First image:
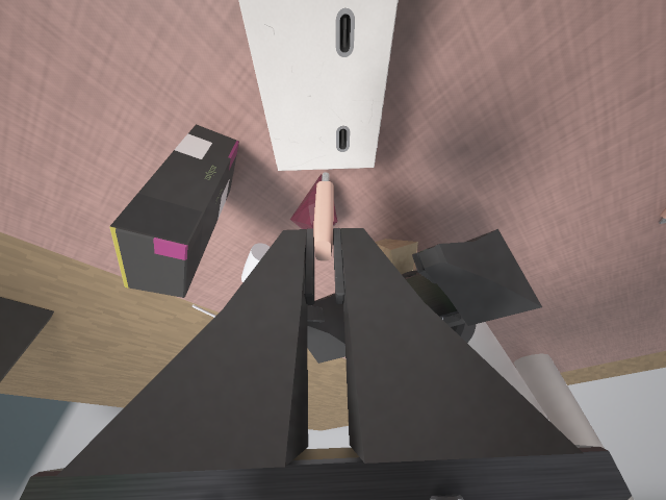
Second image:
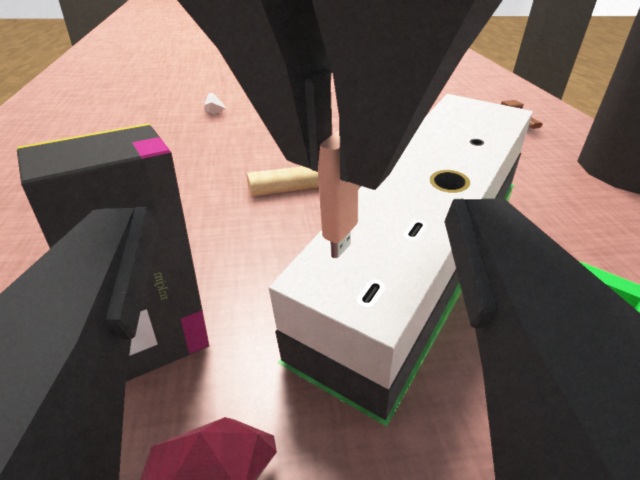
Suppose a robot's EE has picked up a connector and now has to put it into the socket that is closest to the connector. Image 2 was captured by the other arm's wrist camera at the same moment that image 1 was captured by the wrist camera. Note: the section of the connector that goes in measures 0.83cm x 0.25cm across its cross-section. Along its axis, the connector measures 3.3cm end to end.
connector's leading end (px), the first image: (325, 181)
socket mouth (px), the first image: (342, 139)
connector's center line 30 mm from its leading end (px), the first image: (323, 244)
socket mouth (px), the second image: (371, 293)
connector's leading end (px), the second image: (341, 250)
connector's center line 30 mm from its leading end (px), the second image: (338, 150)
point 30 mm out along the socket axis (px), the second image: (375, 217)
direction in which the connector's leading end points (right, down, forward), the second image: [0.06, 0.77, 0.63]
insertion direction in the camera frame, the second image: [0.05, 0.73, 0.68]
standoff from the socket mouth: 19 mm
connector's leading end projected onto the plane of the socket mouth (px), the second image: (342, 294)
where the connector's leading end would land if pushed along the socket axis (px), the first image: (325, 151)
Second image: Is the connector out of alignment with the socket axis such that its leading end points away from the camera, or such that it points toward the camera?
toward
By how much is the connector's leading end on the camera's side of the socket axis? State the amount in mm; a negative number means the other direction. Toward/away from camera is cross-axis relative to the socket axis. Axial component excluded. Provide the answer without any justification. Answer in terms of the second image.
1
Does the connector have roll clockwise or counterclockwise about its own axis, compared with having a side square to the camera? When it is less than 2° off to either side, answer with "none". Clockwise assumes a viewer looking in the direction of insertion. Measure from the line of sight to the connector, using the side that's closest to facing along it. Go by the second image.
clockwise
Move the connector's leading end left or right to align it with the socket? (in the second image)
right
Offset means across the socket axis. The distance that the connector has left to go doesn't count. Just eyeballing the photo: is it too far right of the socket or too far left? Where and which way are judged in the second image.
It's too far left.
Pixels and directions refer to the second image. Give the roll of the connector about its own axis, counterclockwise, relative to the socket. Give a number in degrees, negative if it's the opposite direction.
-1
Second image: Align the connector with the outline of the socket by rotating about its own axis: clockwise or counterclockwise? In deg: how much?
counterclockwise, 1°
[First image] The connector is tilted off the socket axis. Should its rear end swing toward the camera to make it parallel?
no
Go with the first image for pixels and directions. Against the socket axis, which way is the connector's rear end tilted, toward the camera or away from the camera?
toward
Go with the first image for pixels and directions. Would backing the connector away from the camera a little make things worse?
Yes
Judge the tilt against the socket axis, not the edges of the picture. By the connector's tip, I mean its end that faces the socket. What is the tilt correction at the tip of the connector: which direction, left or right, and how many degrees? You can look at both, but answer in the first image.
Left, 2°
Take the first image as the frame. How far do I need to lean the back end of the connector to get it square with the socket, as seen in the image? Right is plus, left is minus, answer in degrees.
2°
